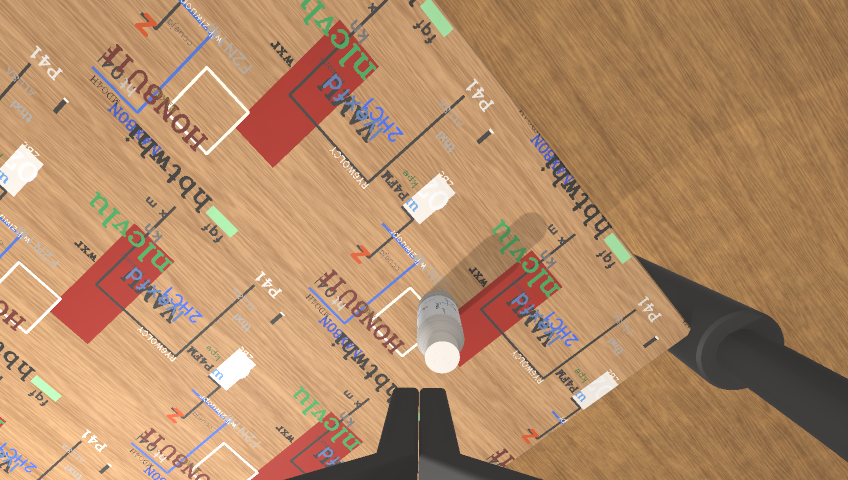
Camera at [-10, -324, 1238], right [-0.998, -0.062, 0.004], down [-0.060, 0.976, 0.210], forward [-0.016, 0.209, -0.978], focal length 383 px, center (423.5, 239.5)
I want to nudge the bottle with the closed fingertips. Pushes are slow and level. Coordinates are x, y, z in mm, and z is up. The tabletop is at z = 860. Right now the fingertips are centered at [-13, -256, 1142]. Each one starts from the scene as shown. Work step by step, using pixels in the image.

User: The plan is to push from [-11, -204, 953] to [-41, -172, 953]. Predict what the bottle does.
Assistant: Center of mass: [439, 327]
Path: [414, 313] to [448, 351]
The push is 93 mm up, and the edge of the base is 21 mm past the center of mass.
Tipping takes table friction over about 0.2, and most tables have more.
Answer: It starts to tip over.

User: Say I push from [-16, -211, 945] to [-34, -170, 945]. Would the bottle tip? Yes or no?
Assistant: Center of mass: [439, 327]
Path: [421, 301] to [440, 348]
The push is 85 mm up, and the edge of the base is 21 mm past the center of mass.
Tipping takes table friction over about 0.2, and most tables have more.
Answer: Yes
